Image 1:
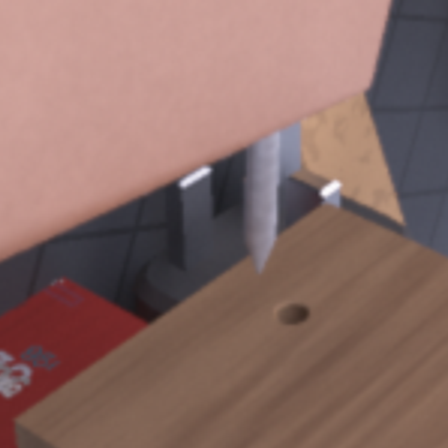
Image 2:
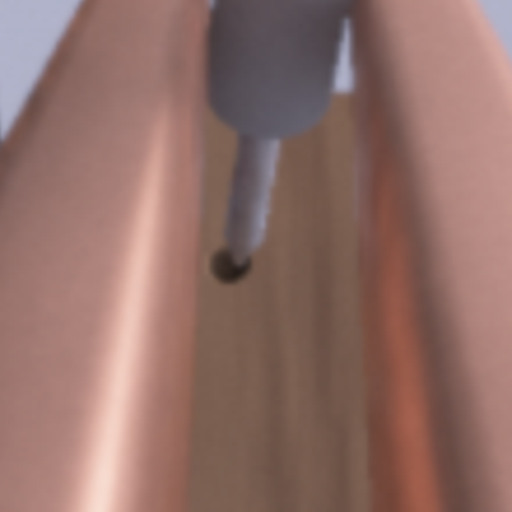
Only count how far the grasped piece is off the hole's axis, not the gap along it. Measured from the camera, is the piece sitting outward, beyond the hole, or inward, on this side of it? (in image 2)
Inward
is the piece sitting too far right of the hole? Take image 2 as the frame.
yes
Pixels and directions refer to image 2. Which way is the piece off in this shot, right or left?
It's off to the right.
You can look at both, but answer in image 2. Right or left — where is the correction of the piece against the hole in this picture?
Left
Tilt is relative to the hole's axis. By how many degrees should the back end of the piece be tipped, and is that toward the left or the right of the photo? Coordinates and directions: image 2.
5°, toward the left.
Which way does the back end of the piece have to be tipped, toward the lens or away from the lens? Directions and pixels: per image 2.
Away from the lens
